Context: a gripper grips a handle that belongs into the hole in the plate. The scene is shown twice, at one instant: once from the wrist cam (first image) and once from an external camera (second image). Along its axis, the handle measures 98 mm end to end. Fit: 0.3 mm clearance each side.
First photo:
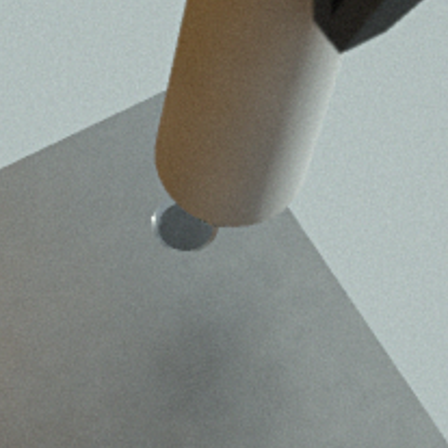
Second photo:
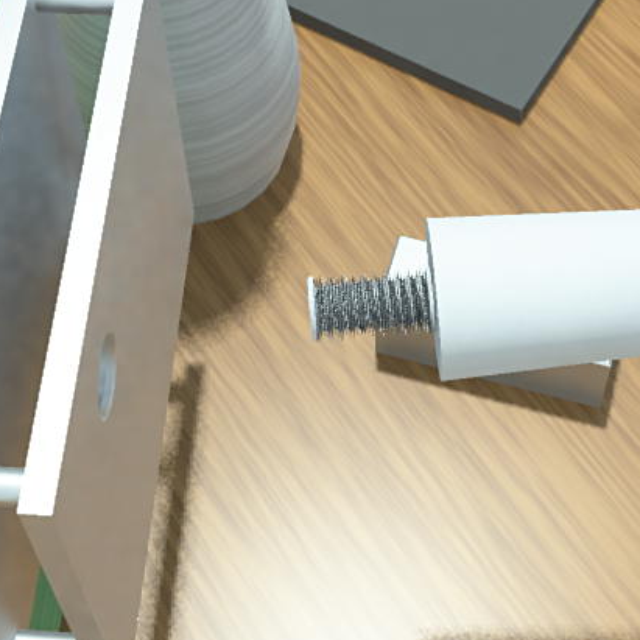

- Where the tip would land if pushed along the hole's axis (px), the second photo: (119, 299)
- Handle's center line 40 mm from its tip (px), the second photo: (586, 286)
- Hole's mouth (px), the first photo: (185, 223)
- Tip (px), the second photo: (310, 309)
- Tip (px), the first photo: (219, 201)
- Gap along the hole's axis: 28 mm

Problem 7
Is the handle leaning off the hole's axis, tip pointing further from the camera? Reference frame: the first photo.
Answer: Yes

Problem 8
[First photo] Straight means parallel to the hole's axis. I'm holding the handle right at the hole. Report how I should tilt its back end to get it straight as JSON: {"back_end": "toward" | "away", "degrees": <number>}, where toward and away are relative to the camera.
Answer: {"back_end": "away", "degrees": 5.2}
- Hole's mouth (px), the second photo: (107, 375)

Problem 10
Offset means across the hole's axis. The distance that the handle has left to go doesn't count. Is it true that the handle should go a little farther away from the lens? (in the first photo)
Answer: Yes

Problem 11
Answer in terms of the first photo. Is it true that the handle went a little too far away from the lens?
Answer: No

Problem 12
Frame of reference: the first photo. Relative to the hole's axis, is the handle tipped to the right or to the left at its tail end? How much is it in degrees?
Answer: Right, 5.7 deg

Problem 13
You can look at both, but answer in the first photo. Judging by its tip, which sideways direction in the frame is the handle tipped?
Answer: Left
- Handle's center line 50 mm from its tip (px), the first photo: (260, 45)
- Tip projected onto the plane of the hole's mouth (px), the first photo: (218, 272)
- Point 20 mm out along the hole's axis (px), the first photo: (183, 171)
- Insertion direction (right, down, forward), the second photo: [-1.00, -0.04, 0.09]

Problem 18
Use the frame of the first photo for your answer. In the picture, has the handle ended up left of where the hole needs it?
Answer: No
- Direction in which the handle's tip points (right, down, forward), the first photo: [-0.10, 0.33, 0.94]
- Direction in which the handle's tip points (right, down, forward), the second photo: [-1.00, 0.09, 0.05]

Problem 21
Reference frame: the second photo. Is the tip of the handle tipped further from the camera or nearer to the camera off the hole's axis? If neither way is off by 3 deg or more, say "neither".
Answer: neither
